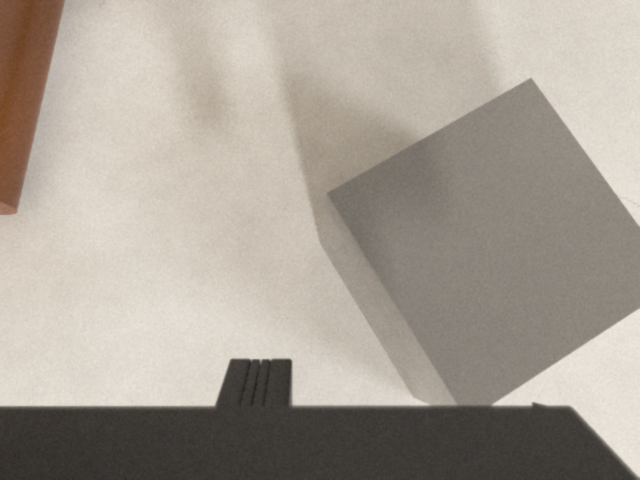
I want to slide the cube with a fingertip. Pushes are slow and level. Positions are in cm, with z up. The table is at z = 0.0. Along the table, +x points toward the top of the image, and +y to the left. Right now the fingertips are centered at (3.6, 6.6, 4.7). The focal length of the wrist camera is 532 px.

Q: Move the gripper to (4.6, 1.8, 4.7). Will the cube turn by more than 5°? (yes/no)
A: yes

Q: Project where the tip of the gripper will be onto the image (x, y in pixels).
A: (471, 338)
